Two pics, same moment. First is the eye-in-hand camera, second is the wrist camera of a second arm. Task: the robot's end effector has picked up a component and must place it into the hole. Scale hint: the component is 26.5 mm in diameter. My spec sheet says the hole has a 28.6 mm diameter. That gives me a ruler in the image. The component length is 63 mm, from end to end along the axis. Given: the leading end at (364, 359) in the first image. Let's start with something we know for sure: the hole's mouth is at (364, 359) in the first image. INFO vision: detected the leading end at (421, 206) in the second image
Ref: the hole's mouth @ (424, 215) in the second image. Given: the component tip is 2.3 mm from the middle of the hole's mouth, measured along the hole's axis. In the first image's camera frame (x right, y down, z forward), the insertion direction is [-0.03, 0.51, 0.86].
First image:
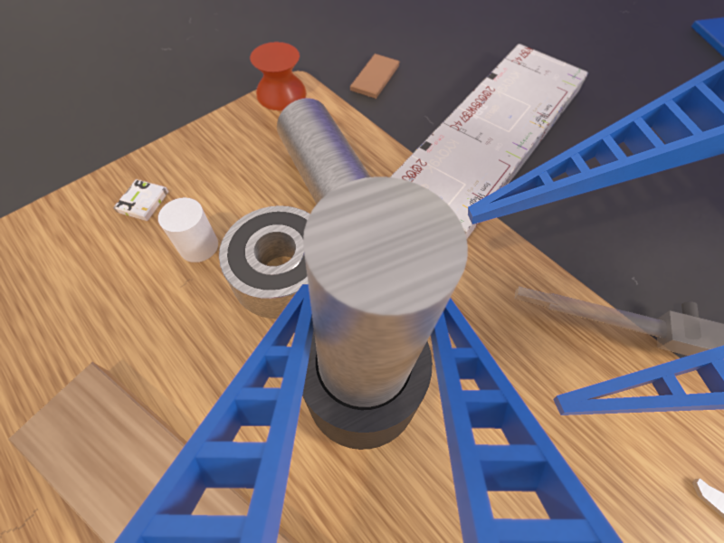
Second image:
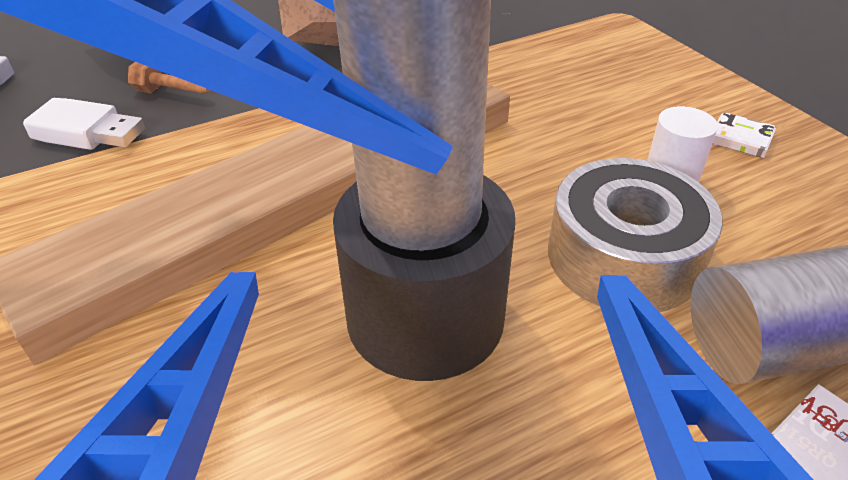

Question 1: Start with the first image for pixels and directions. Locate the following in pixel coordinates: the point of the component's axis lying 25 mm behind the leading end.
(370, 327)
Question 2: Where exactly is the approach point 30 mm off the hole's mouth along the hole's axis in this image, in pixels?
(366, 319)
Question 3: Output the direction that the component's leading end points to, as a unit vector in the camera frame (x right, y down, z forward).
[-0.07, 0.51, 0.86]
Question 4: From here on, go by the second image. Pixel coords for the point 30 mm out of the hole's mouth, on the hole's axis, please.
(422, 96)
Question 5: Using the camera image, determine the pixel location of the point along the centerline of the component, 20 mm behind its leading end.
(418, 132)
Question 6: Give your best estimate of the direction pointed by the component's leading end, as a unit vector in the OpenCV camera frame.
[0.03, 0.71, 0.71]
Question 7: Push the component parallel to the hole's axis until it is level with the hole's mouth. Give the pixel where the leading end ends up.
(421, 214)
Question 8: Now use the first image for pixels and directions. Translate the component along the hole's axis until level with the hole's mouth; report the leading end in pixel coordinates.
(364, 362)
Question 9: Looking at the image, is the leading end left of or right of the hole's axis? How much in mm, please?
0 mm
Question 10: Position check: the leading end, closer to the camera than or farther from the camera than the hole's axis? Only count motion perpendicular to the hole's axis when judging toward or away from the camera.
Closer
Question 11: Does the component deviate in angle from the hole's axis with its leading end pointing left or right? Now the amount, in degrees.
2 degrees left
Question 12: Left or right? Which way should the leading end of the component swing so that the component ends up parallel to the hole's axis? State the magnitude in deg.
2 degrees right
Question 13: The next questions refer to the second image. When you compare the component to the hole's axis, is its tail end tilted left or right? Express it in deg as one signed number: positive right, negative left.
-1
